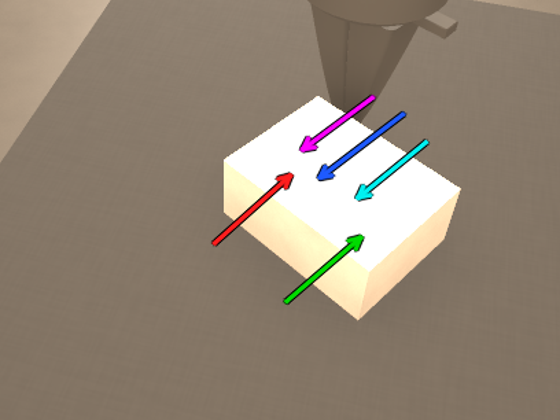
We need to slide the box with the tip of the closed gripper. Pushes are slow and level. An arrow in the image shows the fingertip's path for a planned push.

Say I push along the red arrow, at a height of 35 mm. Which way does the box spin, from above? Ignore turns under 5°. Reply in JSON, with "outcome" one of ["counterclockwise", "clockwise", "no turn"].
{"outcome": "clockwise"}
